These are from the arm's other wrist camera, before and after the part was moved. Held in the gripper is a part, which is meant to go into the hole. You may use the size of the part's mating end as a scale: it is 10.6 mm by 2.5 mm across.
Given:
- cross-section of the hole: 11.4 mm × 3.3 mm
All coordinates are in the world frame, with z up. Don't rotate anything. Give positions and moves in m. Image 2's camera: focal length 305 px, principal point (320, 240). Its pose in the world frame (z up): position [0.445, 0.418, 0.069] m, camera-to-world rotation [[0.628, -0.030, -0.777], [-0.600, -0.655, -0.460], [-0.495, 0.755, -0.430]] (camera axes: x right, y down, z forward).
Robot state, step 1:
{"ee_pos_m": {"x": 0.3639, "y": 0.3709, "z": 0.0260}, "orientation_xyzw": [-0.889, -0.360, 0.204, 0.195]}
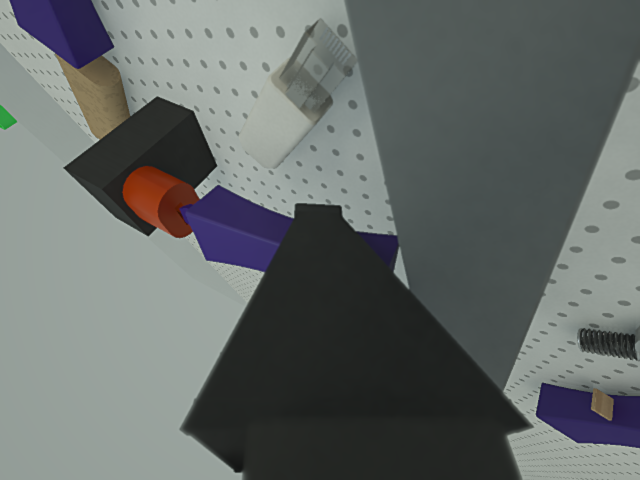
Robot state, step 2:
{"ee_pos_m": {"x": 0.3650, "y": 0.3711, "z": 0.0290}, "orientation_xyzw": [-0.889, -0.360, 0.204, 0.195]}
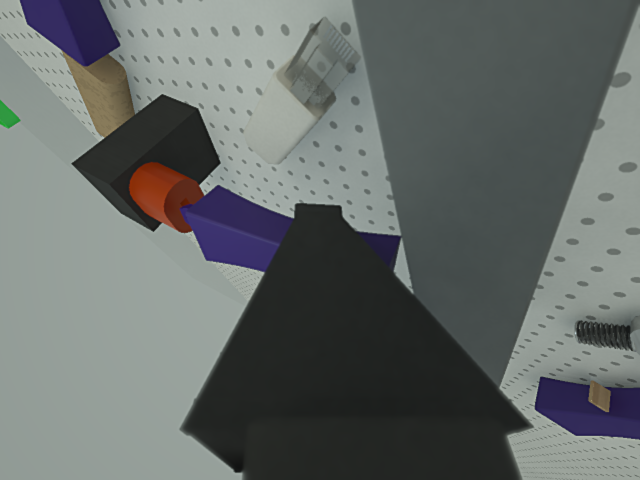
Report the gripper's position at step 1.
{"x": 0.3639, "y": 0.3709, "z": 0.0260}
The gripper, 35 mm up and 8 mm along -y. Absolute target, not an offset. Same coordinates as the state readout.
{"x": 0.3650, "y": 0.3631, "z": 0.0640}
